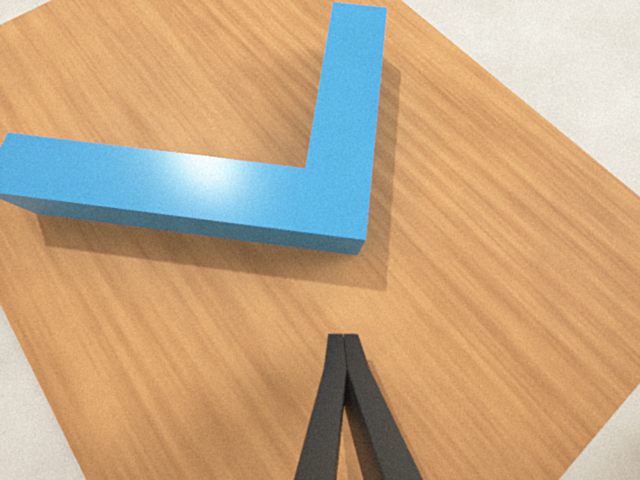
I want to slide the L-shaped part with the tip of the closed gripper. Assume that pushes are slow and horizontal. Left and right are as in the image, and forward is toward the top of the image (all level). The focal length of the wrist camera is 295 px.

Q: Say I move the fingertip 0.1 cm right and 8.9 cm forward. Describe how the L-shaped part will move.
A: It slides, and turns counterclockwise by about 25° (seen from above).

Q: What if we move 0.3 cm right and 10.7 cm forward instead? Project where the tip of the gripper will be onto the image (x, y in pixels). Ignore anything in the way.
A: [343, 134]

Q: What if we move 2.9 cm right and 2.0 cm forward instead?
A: [406, 305]
